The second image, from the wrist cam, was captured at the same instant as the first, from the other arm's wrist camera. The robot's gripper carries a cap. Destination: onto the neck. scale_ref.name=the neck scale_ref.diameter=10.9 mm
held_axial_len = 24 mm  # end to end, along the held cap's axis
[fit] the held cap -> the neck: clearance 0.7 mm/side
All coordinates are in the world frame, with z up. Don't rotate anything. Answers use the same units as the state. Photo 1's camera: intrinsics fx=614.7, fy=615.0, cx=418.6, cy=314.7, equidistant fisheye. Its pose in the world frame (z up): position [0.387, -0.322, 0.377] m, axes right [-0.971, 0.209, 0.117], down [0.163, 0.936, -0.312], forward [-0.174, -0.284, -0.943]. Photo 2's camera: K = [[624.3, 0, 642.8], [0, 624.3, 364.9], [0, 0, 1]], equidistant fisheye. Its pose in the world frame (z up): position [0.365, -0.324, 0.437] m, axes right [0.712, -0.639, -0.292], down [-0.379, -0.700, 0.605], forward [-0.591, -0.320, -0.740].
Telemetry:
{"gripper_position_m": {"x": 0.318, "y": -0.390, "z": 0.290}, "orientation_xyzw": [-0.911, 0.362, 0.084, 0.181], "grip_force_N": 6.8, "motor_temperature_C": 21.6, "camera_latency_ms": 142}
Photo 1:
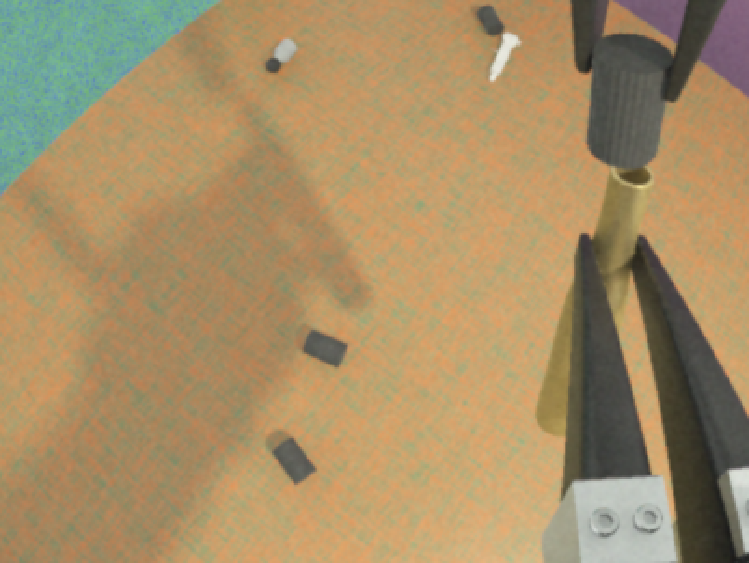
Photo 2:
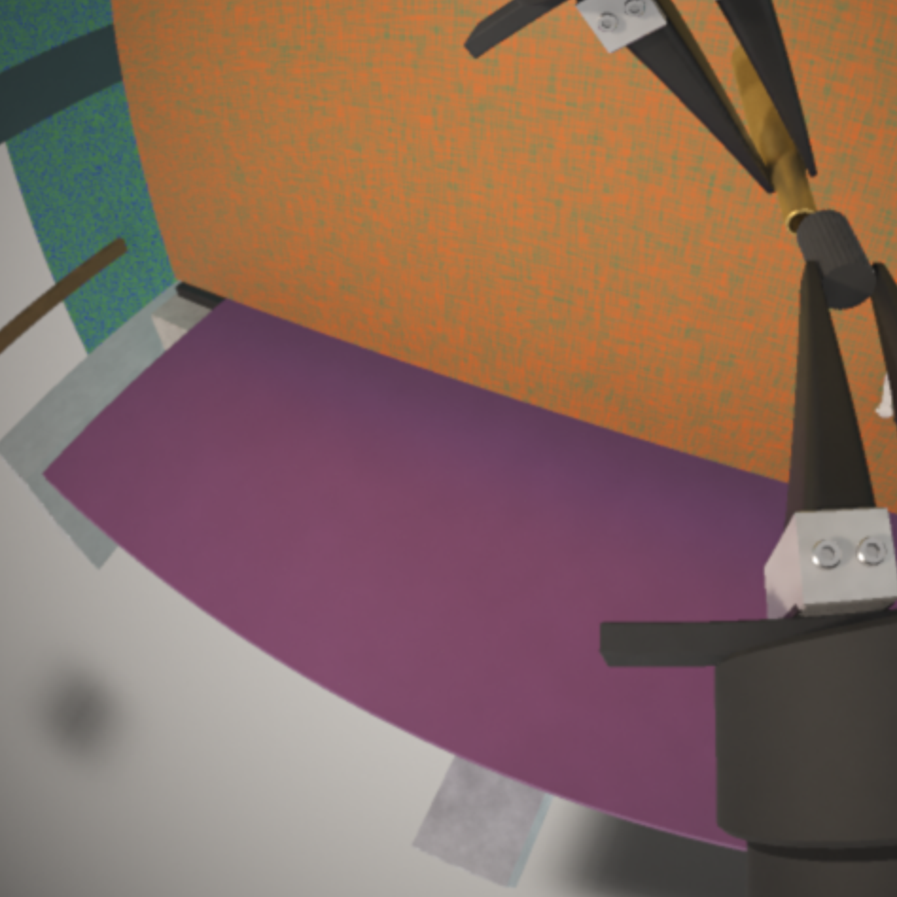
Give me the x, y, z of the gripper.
{"x": 0.318, "y": -0.390, "z": 0.290}
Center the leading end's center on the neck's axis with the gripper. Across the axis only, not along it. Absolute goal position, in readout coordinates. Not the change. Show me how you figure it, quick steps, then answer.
Now at {"x": 0.318, "y": -0.390, "z": 0.290}
Move by {"x": -0.006, "y": -0.001, "z": 0.000}
x: 0.318 - 0.006 = 0.312
y: -0.390 - 0.001 = -0.391
z: 0.290 + 0.000 = 0.290
Answer: {"x": 0.312, "y": -0.391, "z": 0.290}
